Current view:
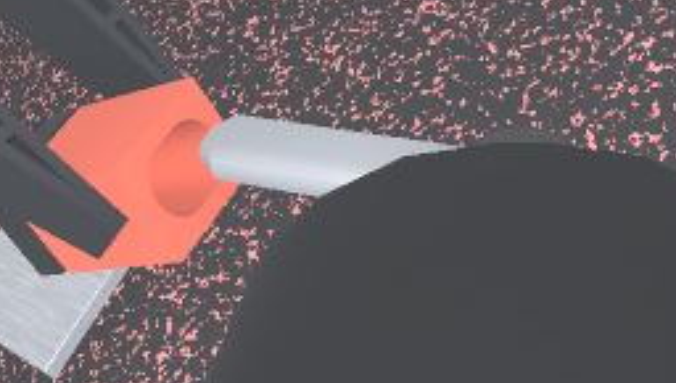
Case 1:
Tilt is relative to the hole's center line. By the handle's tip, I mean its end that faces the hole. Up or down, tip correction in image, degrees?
Down 17°
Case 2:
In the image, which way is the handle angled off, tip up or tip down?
Tip up
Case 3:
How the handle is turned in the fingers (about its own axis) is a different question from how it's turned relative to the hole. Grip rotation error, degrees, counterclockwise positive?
+20°
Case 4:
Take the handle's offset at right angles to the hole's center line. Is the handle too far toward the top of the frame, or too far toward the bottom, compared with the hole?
Too far toward the top
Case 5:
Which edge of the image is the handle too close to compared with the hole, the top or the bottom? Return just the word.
top
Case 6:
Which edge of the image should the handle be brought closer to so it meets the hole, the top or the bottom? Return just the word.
bottom
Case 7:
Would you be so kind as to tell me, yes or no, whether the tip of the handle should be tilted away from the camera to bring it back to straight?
Yes
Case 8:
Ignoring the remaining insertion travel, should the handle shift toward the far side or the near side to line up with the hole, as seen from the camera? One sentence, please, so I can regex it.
It should shift toward the near side.
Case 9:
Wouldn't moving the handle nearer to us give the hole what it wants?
Yes
